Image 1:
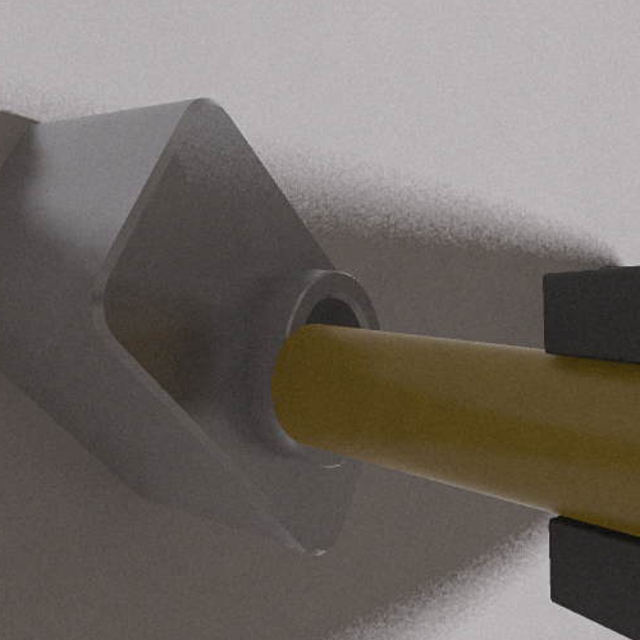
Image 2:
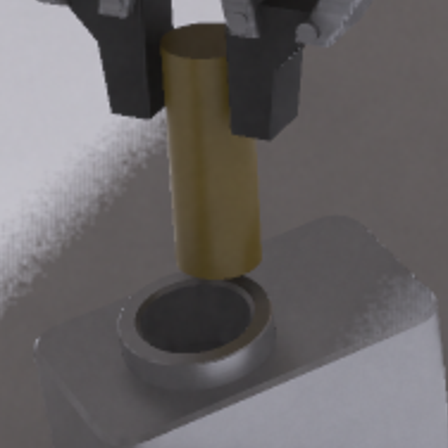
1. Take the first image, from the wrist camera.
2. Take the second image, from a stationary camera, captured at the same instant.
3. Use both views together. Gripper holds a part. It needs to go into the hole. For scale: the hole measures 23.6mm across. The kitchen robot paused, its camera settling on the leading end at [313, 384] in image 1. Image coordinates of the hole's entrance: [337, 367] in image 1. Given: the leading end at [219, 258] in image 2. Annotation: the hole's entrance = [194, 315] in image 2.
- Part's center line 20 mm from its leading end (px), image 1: [437, 407]
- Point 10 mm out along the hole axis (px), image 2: [188, 278]
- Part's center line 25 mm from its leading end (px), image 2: [212, 154]
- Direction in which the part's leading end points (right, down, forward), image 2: [0.03, 0.86, 0.51]
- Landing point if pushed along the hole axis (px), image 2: [221, 273]
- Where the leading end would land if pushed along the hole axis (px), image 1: [289, 380]

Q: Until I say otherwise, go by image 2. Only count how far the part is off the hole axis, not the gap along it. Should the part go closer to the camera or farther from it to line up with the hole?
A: Closer

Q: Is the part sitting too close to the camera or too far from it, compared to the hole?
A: Too far

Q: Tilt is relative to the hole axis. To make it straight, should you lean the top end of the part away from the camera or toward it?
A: toward

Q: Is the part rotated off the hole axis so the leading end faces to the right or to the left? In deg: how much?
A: Left, 5°

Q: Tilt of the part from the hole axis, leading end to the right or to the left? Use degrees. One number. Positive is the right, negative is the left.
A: -5

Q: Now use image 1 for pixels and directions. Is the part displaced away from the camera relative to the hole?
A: No

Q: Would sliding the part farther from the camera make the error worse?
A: No
